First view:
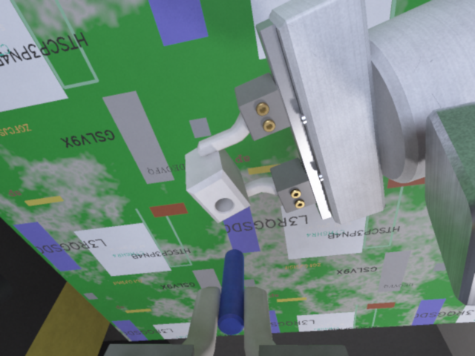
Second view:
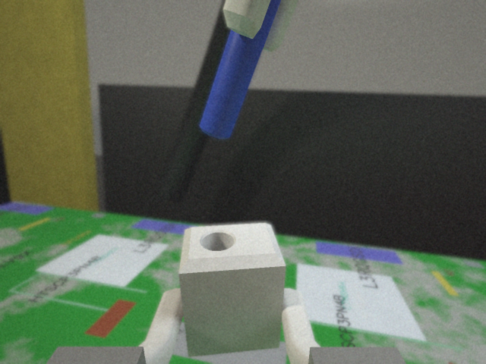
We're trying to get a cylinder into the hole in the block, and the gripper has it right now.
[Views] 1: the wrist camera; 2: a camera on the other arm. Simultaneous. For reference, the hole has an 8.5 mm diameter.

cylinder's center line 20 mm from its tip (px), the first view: (232,294)
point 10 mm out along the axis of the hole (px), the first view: (227,221)
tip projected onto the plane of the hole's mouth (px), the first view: (224,205)
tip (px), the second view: (214,133)
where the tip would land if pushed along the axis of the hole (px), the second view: (218,240)
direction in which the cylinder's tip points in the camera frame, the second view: [-0.36, 0.87, 0.35]
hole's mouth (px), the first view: (224,205)
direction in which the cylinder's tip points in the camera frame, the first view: [0.02, -0.31, 0.95]
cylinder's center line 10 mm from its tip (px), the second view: (229,90)
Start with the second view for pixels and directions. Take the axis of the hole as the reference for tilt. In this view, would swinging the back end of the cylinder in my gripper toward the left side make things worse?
No
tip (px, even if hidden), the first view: (234,256)
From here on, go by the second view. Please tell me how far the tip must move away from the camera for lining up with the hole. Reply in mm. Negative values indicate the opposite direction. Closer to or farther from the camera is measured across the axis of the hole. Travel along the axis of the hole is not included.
+0.2
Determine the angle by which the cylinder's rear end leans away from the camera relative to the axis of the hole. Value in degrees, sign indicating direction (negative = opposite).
0
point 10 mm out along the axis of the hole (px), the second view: (216,206)
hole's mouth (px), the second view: (217,239)
